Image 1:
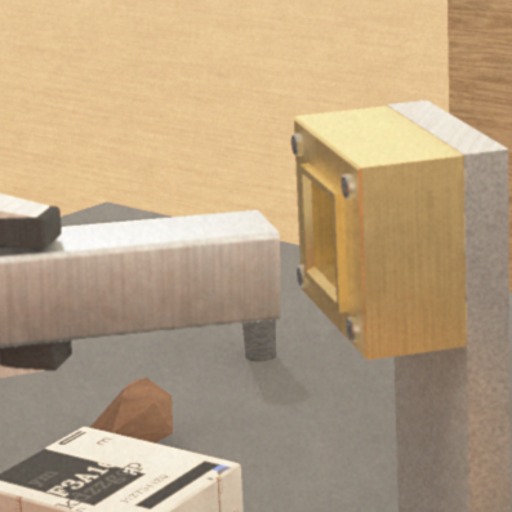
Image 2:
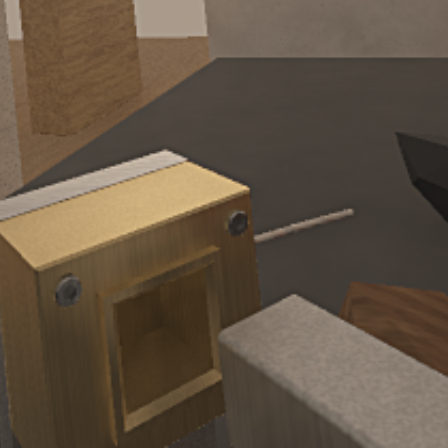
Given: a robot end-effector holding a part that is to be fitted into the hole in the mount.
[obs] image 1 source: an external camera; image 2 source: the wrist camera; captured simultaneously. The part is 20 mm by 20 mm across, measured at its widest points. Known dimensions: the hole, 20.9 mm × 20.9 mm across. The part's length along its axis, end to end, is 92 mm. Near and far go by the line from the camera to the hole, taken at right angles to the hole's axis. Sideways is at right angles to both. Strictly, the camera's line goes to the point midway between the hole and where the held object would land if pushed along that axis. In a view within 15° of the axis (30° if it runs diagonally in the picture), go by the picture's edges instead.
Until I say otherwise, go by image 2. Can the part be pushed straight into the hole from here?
Not yet. Move the part 7.2 mm toward the bottom of the picture and 7.9 mm nearer to the camera. Then guide it straight in.
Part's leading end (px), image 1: x=268, y=264
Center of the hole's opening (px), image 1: x=319, y=237
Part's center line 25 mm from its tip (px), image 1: x=157, y=274
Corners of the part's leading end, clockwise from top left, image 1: x=255, y=208, x=279, y=233, x=280, y=321, x=257, y=293
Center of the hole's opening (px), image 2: x=171, y=342
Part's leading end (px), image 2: x=265, y=366
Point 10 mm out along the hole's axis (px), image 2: x=202, y=370
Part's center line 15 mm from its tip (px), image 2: x=329, y=412
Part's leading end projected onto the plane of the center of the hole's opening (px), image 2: x=214, y=327
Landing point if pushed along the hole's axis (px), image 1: x=333, y=255
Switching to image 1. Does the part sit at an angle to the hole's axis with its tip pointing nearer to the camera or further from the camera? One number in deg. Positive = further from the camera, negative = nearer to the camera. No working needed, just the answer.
0.7
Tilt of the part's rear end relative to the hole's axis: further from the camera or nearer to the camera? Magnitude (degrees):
0.7° nearer
